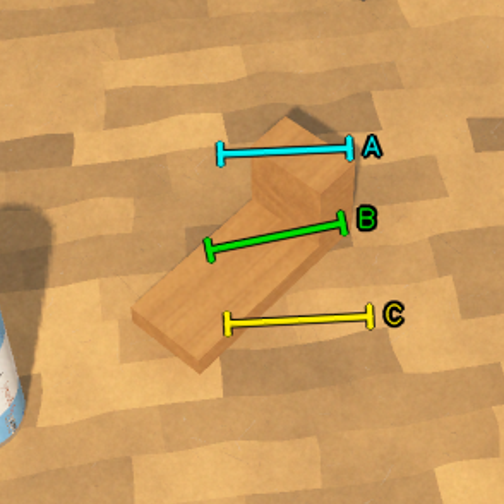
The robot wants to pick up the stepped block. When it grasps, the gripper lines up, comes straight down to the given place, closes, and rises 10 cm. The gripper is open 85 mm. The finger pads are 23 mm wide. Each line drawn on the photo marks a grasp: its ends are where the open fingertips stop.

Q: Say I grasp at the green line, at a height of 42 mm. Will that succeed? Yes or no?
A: No
